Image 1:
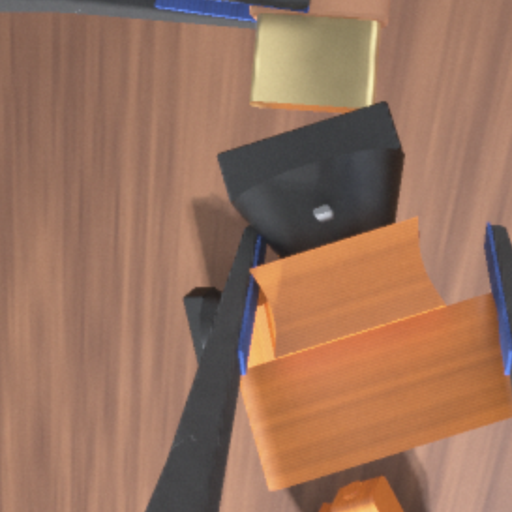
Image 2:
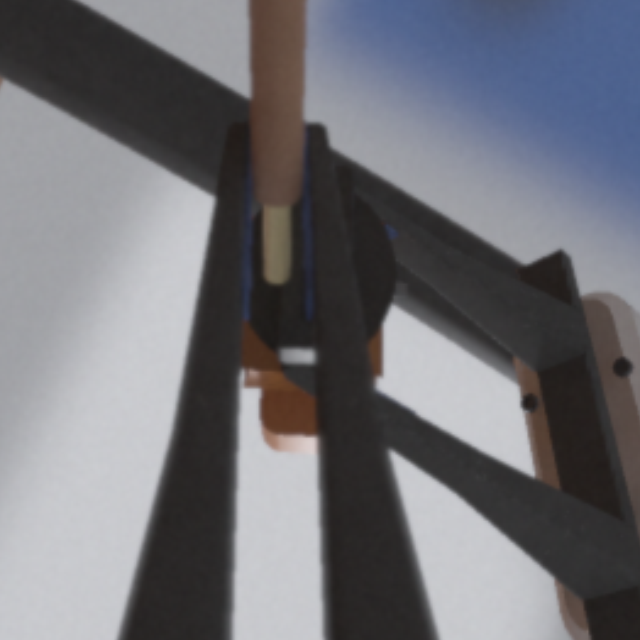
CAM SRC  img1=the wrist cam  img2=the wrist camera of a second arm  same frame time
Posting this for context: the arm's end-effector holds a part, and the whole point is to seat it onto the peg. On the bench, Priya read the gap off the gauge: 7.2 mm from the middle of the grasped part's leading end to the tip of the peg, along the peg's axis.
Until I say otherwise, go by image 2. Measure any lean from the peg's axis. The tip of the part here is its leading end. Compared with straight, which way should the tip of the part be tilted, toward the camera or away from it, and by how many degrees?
Away from the camera, 21°
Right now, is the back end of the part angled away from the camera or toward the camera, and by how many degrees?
Away from the camera, 21 degrees
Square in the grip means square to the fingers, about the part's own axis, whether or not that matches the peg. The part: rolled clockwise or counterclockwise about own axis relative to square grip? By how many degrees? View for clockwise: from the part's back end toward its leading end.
counterclockwise, 4°
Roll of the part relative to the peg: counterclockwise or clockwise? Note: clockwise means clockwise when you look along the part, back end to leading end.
counterclockwise
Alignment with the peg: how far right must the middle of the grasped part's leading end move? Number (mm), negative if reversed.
-7
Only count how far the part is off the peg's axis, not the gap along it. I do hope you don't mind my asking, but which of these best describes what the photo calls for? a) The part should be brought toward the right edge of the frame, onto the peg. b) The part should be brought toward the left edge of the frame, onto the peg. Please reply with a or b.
b
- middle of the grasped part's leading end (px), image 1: (305, 135)
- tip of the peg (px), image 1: (311, 108)
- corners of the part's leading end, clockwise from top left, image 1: (215, 153), (386, 99), (389, 118), (230, 168)
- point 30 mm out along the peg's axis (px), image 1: (299, 262)
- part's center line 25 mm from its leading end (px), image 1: (345, 264)
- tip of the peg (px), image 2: (277, 222)
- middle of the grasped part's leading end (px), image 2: (317, 252)
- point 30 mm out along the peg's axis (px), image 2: (277, 336)
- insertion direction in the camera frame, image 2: [0.00, -0.74, -0.68]
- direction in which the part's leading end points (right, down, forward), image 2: [-0.01, -0.44, -0.90]
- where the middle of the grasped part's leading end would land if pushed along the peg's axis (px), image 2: (318, 223)
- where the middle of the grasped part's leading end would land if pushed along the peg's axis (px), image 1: (308, 97)
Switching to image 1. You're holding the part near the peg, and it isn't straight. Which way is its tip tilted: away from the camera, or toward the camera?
away
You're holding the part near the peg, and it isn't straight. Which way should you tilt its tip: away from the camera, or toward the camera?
toward
